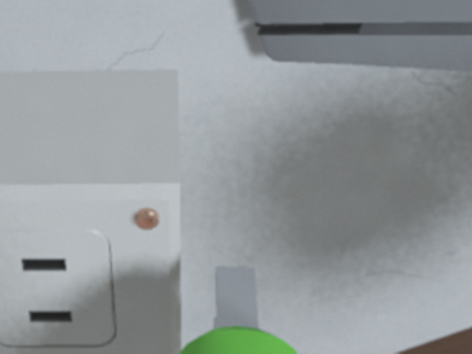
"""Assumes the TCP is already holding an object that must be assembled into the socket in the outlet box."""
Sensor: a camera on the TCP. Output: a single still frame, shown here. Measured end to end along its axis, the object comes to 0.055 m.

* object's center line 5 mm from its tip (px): (234, 320)
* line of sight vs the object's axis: 50 degrees
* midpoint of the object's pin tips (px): (233, 295)
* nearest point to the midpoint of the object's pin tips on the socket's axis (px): (42, 315)

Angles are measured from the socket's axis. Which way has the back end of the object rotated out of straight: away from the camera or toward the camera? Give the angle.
Away from the camera, 3°

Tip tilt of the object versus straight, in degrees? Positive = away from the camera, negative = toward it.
-3°

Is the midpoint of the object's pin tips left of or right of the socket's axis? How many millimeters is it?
right, 32 mm

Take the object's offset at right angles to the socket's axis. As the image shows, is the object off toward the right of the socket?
Yes
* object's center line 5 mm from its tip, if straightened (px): (235, 319)
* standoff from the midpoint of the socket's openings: 5 mm

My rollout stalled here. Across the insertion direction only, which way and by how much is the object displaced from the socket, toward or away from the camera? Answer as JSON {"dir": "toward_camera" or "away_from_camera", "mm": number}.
{"dir": "toward_camera", "mm": 7}
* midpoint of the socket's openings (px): (47, 291)
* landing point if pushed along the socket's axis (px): (231, 270)

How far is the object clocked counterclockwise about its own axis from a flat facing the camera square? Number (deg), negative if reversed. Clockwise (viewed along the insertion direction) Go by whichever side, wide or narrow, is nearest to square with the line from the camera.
-4
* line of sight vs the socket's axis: 48 degrees
